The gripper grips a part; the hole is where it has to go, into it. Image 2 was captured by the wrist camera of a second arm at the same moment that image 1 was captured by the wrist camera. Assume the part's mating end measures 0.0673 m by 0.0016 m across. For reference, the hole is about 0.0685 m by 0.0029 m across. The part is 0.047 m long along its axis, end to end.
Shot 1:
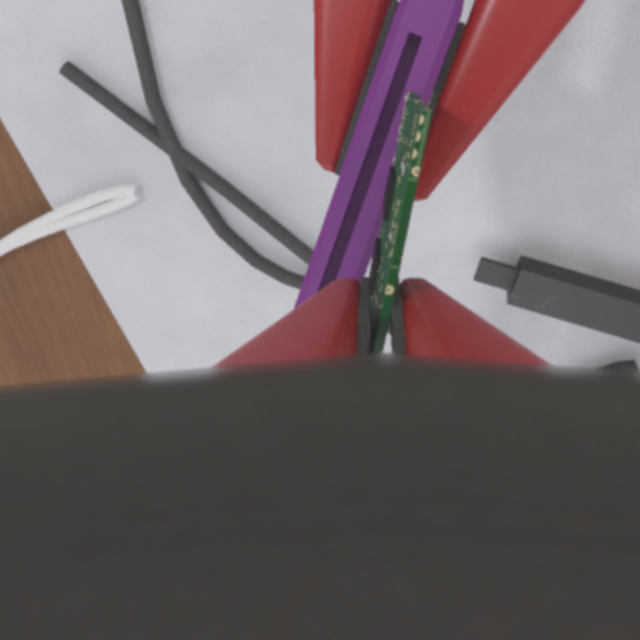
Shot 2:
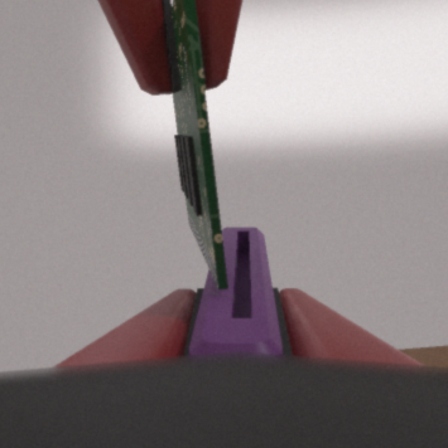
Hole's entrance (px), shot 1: (357, 199)
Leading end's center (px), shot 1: (379, 254)
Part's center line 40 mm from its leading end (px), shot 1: (379, 326)
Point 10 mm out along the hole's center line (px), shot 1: (350, 208)
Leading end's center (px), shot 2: (203, 249)
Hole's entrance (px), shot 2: (242, 262)
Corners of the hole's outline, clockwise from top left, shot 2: (237, 230), (249, 230), (252, 318), (231, 318)
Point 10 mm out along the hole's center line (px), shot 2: (242, 211)
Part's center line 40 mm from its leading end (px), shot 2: (178, 48)
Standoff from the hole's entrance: 1 mm
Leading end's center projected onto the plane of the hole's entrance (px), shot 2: (203, 252)
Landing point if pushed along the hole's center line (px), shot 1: (379, 253)
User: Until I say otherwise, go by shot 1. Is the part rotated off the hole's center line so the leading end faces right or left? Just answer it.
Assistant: Left
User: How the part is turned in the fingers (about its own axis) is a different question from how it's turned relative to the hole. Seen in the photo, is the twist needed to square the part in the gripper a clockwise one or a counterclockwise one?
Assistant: It's a counterclockwise twist.
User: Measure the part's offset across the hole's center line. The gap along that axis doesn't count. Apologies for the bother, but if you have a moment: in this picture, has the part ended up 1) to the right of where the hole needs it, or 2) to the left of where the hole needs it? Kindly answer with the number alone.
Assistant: 1
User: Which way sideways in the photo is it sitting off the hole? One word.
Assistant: right
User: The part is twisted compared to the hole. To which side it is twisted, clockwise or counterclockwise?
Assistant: Counterclockwise
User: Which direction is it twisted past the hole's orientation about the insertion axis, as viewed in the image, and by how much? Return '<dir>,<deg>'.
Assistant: counterclockwise,9
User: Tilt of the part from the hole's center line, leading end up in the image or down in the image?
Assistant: Up
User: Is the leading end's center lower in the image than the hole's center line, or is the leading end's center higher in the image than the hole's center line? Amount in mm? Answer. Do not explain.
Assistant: Lower, 11 mm
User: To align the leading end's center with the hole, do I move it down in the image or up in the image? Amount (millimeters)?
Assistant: Up, 11 mm
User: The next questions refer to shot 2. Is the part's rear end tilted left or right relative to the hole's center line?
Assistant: Left
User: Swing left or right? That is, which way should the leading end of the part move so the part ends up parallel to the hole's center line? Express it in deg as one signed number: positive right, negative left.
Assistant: -6
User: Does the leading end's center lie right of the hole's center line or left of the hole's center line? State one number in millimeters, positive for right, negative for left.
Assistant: -8
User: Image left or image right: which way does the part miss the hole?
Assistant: Image left
